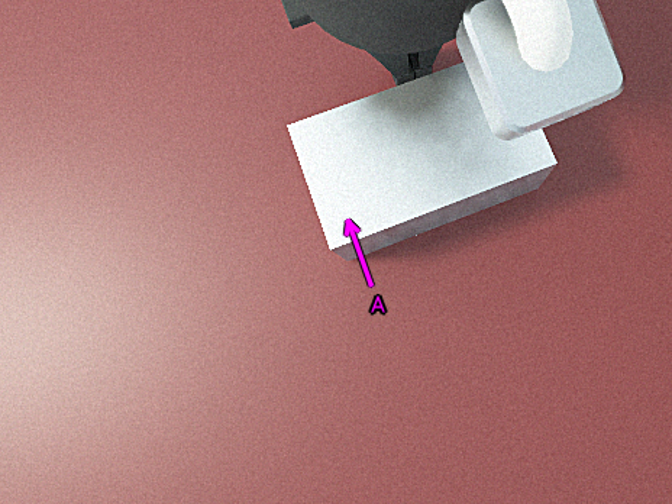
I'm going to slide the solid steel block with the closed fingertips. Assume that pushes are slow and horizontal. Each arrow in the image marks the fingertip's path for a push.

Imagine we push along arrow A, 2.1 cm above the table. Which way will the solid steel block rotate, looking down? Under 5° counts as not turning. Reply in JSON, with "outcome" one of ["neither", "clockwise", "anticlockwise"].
{"outcome": "clockwise"}
